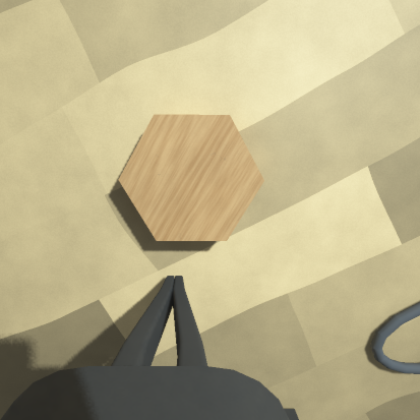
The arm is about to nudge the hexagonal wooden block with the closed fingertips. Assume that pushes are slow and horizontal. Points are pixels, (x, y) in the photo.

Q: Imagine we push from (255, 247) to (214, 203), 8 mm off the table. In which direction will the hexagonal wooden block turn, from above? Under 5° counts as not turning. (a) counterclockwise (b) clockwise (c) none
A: c
